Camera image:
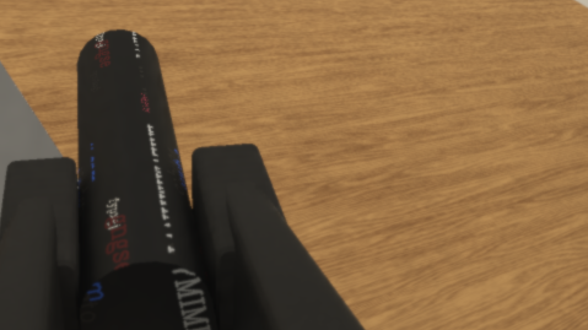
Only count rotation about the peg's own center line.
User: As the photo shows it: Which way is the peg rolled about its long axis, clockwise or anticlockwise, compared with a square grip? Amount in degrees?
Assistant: 9 degrees anticlockwise
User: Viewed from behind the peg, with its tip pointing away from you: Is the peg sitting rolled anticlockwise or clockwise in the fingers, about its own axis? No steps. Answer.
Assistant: Anticlockwise
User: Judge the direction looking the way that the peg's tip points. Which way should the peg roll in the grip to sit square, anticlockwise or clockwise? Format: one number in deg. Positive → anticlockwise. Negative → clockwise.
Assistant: -9
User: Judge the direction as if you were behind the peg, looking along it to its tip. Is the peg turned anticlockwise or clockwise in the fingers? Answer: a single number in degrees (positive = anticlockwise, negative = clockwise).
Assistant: +9
